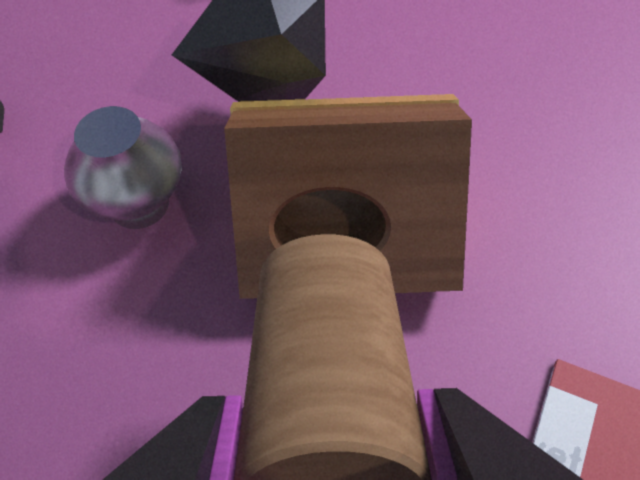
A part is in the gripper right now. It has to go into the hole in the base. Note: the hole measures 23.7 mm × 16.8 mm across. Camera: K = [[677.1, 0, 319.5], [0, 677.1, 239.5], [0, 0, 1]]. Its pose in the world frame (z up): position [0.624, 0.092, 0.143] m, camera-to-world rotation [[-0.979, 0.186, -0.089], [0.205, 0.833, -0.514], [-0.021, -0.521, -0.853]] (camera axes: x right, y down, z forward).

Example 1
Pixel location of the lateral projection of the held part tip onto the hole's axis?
[332, 272]

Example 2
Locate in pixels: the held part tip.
[325, 272]

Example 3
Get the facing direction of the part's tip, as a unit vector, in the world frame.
[-0.16, -0.85, -0.51]

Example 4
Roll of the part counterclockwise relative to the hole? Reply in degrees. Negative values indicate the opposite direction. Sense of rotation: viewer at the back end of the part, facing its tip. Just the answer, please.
0

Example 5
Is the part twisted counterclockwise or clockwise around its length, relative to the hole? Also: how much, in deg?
0°

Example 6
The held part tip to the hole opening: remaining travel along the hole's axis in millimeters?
20.9 mm

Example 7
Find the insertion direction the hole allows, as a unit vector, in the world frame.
[-0.14, -0.80, -0.59]

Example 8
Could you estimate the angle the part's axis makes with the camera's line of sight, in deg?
31

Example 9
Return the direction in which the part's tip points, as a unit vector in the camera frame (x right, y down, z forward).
[-0.01, -0.47, 0.88]

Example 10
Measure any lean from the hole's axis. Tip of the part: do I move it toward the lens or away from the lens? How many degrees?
Away from the lens, 5°

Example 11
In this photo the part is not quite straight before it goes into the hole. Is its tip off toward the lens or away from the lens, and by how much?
Toward the lens, 5°

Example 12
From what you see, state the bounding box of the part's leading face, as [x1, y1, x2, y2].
[265, 236, 384, 306]

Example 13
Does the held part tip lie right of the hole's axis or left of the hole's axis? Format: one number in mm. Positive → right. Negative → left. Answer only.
-1.4

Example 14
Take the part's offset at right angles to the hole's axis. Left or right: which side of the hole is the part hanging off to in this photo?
left

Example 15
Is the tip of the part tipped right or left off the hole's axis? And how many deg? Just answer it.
0°

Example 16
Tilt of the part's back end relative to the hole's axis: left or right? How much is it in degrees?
0°

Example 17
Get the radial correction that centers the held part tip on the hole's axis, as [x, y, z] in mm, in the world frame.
[-1.4, 0.2, 0.0]

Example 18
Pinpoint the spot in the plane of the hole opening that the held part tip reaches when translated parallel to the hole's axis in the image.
[323, 229]

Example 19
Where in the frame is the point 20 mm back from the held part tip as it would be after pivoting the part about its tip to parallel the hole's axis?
[327, 328]

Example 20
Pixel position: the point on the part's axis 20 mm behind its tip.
[327, 338]

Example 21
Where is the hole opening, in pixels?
[330, 229]
